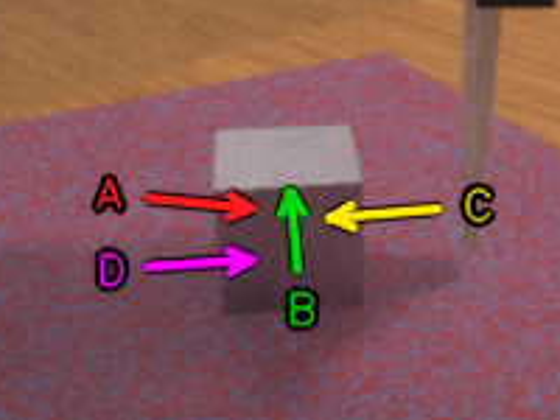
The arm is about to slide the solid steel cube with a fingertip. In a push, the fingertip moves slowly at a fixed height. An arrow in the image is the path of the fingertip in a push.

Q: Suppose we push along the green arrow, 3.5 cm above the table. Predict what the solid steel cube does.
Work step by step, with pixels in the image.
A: The push goes from [297, 270] to [290, 191].
In the image, it goes mostly up.
The center of mass is at [288, 216]. Projected to the push's height, it's at [287, 182].
The push's line passes through the center of mass.
Pushing up, through the center of mass, slides it with almost no turn.
Answer: It slides along with almost no turn.
